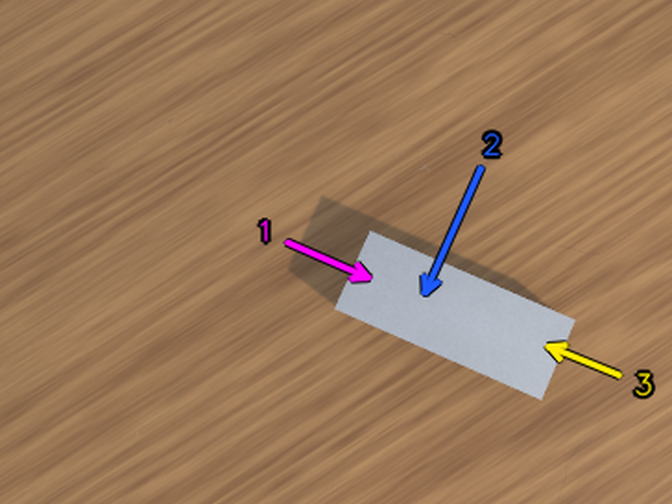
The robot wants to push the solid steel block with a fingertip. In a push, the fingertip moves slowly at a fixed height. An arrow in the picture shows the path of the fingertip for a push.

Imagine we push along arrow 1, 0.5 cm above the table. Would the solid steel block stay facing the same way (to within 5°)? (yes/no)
yes
